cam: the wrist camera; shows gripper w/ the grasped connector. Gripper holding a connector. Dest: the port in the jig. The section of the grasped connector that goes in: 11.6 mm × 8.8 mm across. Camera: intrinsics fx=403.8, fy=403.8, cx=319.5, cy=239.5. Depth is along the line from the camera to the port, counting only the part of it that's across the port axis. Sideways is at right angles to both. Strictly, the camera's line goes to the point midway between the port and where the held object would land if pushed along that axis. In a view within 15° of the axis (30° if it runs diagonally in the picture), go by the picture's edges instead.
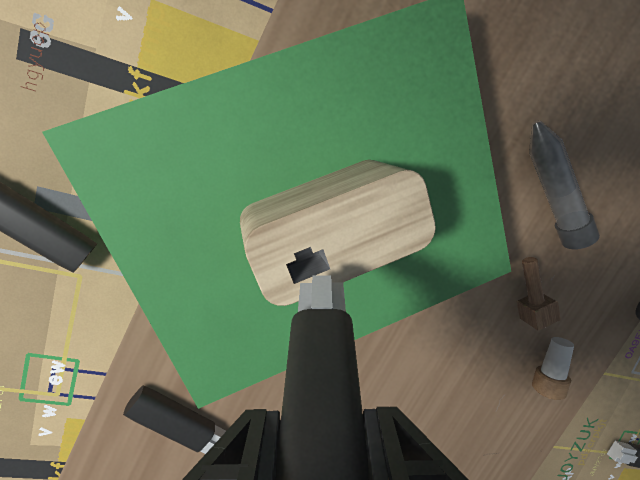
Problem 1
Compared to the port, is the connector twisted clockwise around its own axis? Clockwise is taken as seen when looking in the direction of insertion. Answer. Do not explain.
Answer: Yes
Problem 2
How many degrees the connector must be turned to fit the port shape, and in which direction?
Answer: 17° counterclockwise
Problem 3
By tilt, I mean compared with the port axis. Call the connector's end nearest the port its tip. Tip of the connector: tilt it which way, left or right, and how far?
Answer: 16° to the left
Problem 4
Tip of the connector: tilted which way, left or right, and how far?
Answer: 16° to the right
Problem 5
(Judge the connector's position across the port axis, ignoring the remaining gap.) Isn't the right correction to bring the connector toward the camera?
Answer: Yes
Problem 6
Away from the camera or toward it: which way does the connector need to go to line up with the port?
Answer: toward
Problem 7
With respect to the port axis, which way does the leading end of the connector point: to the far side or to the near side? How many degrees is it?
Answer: Near side, 2°
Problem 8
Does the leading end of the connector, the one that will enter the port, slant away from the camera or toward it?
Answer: toward
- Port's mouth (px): [308, 266]
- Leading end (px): [321, 292]
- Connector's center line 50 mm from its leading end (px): [322, 463]
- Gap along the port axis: 12.9 mm
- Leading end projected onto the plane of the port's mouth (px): [312, 275]
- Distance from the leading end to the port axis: 3.1 mm
